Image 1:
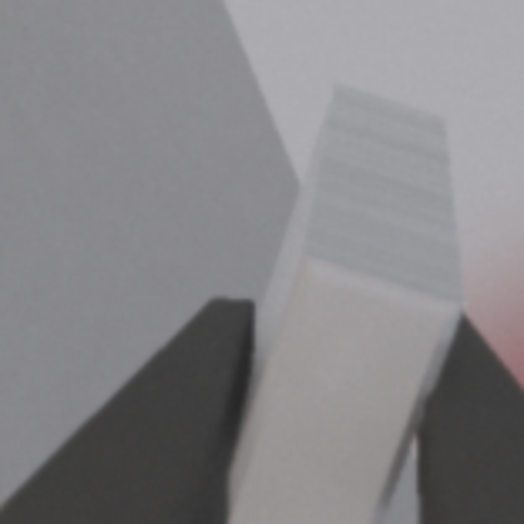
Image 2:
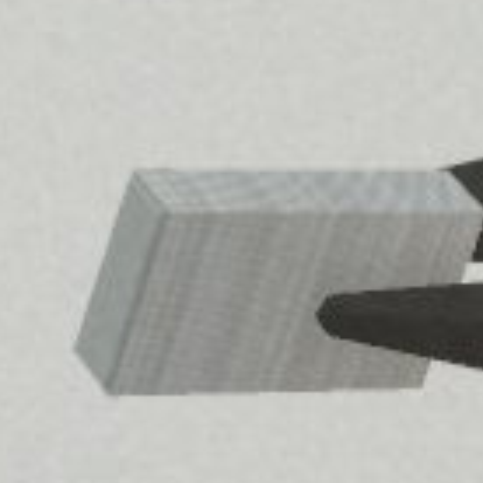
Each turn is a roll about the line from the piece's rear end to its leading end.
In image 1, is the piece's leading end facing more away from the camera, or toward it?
Away
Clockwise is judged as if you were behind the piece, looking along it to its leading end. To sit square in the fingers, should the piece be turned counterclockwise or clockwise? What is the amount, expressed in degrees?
Counterclockwise, 16 deg
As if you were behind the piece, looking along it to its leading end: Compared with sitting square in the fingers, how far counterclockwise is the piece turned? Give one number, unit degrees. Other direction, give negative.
-16
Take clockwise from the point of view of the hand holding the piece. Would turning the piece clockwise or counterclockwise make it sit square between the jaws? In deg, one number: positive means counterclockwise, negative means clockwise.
16
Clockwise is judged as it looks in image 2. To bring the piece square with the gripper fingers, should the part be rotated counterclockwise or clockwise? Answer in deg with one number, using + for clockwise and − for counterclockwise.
16
